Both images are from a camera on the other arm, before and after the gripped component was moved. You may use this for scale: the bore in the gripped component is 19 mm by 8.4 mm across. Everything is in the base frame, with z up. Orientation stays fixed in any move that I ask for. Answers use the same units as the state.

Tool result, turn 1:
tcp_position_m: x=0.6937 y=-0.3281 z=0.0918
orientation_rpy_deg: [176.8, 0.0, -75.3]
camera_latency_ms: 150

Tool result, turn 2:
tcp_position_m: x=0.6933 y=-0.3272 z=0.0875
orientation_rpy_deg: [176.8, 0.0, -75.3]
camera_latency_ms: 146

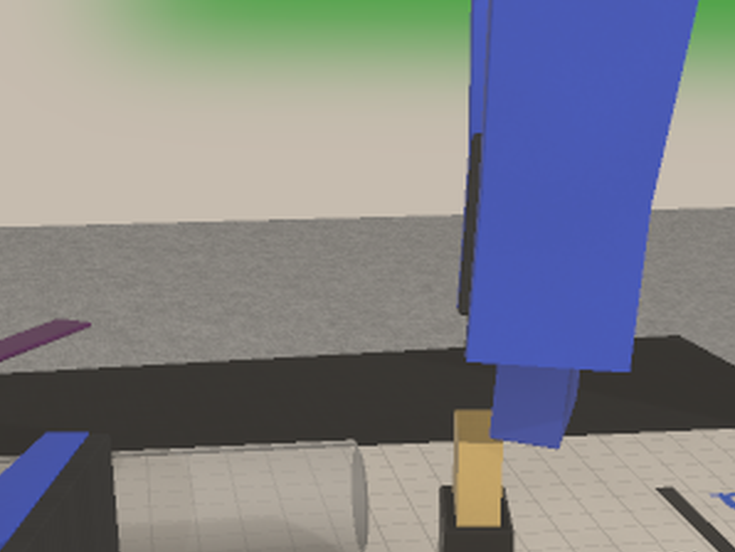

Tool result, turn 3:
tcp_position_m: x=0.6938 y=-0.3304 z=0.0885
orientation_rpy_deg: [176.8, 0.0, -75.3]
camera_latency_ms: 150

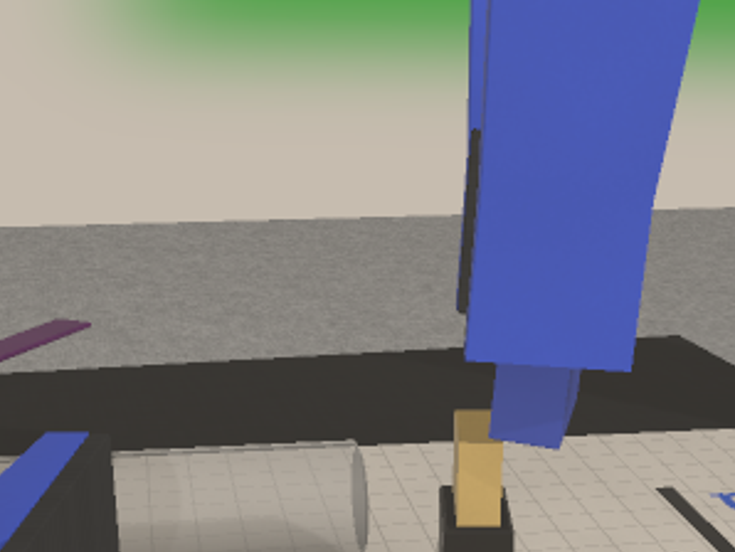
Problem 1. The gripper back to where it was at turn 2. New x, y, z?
x=0.6933 y=-0.3272 z=0.0875
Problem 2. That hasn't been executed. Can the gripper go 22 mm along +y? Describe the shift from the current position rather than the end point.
x=0.0000 y=0.0220 z=0.0000
